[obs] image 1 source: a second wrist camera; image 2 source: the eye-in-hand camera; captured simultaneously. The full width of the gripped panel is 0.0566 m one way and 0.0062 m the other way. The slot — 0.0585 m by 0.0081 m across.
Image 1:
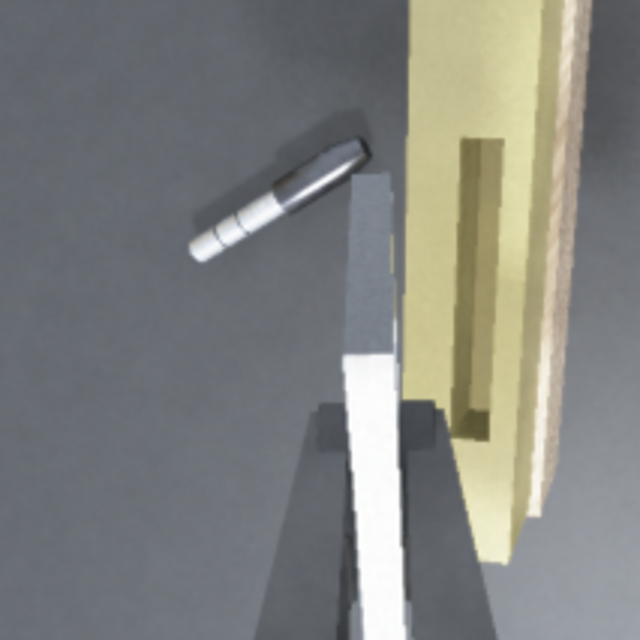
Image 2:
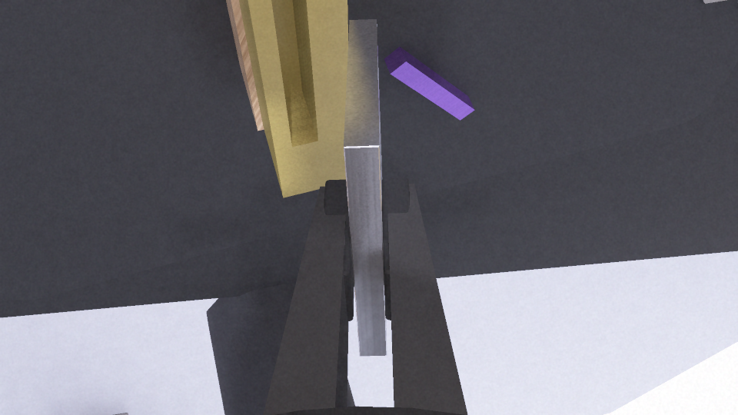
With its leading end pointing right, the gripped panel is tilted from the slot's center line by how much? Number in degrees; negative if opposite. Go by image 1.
-16

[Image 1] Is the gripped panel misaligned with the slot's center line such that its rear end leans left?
No
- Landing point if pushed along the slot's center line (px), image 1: (409, 300)
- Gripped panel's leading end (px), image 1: (378, 323)
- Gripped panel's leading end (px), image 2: (368, 124)
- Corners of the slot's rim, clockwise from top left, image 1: (460, 137), (504, 138), (489, 442), (449, 438)

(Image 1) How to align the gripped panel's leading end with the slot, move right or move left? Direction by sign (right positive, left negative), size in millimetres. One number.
13.2

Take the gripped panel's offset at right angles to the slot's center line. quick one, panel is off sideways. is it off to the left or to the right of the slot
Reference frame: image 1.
to the left
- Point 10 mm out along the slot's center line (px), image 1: (464, 307)
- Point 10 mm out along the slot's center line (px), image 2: (307, 107)
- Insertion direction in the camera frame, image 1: [0.29, -0.33, 0.90]
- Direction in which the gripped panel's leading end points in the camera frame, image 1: [0.00, -0.64, 0.77]

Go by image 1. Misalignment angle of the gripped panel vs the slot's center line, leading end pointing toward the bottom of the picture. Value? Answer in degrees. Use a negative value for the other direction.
-20

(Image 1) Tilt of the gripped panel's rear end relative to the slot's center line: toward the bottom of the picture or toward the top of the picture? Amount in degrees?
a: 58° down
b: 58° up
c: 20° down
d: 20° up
c
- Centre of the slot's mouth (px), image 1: (475, 297)

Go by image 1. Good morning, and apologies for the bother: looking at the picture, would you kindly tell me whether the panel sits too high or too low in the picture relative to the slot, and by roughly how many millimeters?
Too low, by 1.4 mm

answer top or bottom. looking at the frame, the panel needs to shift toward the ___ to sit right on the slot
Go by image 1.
top
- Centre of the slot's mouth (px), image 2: (297, 79)
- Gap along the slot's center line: 20.9 mm
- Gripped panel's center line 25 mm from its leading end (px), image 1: (378, 410)
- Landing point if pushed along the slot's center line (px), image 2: (345, 64)
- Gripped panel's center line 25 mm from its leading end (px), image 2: (368, 185)
